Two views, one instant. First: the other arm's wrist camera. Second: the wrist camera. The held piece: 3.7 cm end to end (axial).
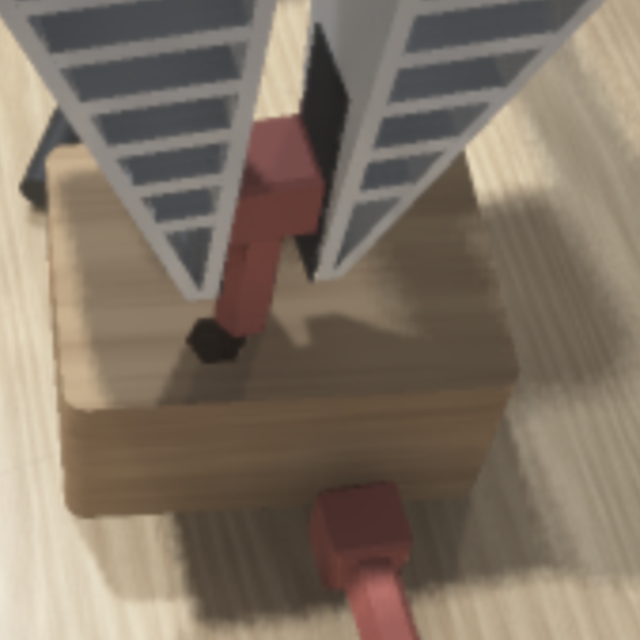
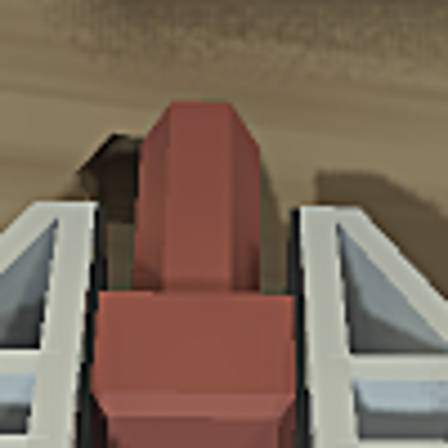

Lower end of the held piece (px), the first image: [242, 313]
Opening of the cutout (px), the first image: [216, 339]
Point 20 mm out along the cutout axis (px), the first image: [226, 256]
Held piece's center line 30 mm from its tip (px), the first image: [261, 185]
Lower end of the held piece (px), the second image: [200, 145]
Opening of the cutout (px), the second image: [136, 182]
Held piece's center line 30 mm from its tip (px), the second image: [193, 406]
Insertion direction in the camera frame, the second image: [-0.02, -0.54, 0.84]
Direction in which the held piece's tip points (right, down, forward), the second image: [-0.01, -0.56, 0.83]
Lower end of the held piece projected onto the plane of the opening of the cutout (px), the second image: [200, 143]
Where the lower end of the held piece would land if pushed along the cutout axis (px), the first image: [241, 314]
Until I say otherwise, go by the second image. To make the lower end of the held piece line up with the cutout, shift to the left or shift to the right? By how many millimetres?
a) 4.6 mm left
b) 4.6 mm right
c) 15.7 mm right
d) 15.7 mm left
a
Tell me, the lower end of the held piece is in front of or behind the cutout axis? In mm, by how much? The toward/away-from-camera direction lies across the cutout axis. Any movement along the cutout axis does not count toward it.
In front, 3.7 mm
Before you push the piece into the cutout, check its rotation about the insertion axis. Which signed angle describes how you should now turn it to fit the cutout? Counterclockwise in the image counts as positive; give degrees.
-7°
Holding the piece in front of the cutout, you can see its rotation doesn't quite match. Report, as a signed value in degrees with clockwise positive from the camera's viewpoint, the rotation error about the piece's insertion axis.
-7 degrees
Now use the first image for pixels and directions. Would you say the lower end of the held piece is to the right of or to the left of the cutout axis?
Right
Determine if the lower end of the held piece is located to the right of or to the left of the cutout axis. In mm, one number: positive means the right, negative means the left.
+3.2
